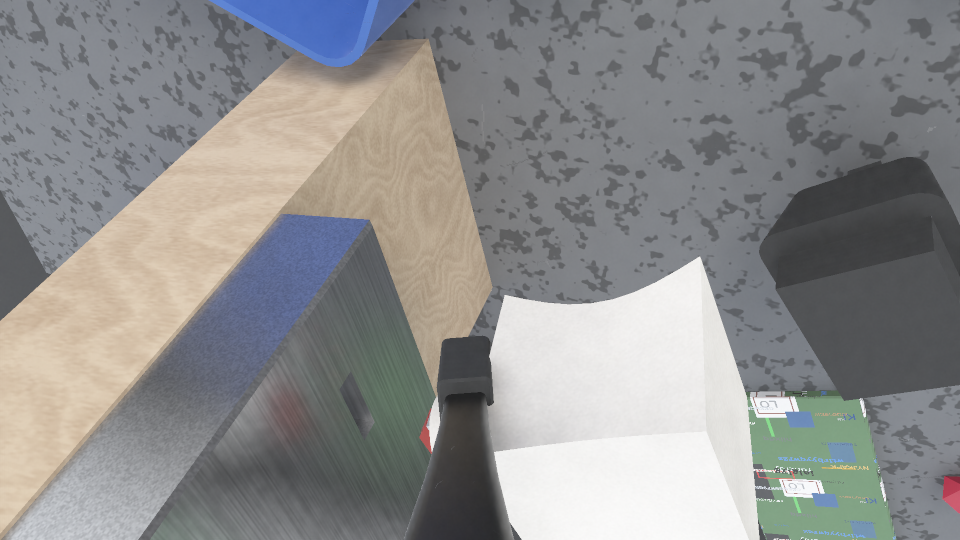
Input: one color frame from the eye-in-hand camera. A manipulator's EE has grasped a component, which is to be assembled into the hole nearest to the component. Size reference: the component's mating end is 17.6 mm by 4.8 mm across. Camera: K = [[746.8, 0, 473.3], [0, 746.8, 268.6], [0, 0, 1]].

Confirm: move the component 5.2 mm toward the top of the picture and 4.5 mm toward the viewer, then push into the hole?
No. Swing the component's tail end 15° toward the bottom of the picture and 6° away from the viewer, pivoting on its tip. Then make that move, and push it straight in.
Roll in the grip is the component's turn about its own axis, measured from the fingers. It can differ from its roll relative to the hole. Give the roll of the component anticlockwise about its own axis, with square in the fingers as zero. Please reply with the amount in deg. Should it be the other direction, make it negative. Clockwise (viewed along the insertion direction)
+25
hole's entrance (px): (357, 406)
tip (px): (428, 444)
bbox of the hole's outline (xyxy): [339, 370, 374, 440]
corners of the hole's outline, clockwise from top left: (350, 370), (374, 422), (364, 440), (339, 389)
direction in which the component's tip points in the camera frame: [-0.89, 0.19, 0.41]
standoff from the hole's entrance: 17.1 mm
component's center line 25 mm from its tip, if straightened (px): (536, 466)
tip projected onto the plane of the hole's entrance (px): (362, 431)
